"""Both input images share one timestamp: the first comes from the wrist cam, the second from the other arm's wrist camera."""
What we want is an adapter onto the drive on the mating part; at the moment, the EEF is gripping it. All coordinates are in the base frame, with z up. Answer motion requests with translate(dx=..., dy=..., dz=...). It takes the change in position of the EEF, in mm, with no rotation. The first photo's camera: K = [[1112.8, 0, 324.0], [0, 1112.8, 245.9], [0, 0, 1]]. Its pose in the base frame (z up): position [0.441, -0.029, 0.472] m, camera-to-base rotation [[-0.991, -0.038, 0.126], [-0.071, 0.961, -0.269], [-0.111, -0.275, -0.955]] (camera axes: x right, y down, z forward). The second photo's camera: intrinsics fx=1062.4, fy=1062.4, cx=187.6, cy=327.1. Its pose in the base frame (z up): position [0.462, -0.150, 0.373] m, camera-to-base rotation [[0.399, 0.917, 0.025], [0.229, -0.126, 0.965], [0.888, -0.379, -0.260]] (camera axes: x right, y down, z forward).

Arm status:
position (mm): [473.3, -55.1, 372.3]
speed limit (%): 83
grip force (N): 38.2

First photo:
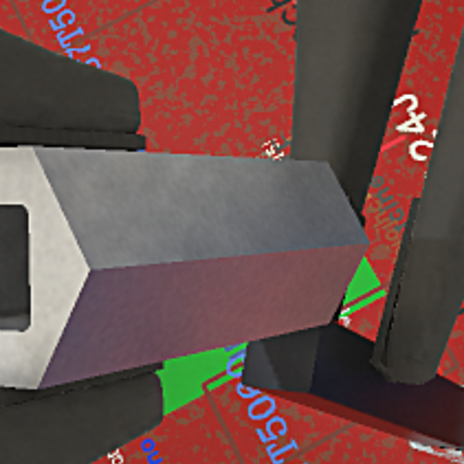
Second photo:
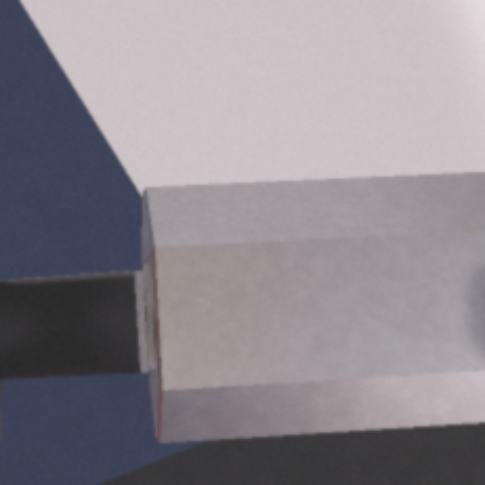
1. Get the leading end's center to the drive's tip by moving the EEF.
translate(dx=0.5, dy=12.2, dz=-3.7)
